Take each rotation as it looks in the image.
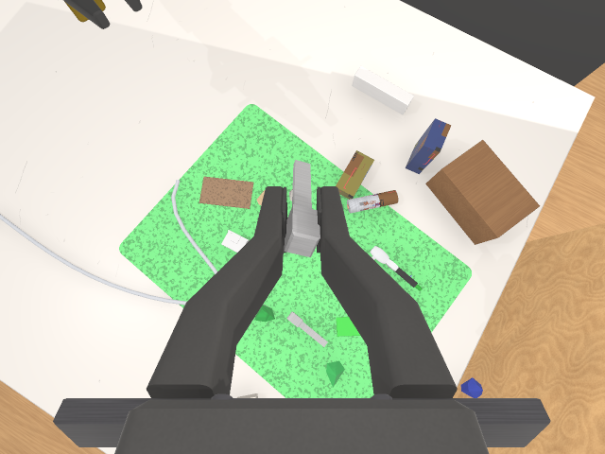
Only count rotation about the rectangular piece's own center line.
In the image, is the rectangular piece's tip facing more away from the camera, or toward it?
Away

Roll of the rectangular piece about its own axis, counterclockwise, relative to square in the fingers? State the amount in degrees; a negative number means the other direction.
-18
